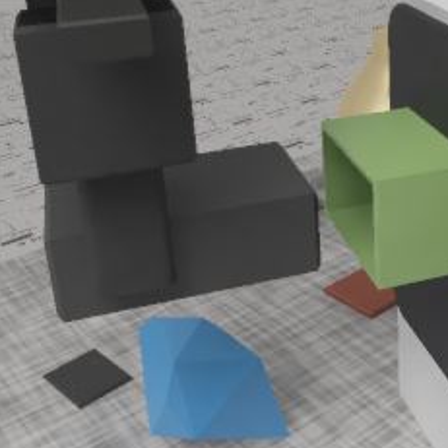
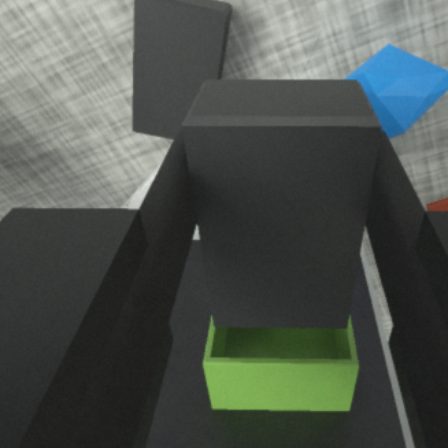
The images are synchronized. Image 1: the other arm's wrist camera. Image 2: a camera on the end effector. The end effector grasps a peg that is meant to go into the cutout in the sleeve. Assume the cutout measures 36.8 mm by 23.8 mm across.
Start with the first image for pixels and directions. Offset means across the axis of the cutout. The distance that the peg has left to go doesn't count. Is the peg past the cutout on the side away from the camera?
No
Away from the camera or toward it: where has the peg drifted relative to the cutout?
Toward it
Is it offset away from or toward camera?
Toward
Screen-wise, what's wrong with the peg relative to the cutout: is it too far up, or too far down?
It's too far up on the screen.
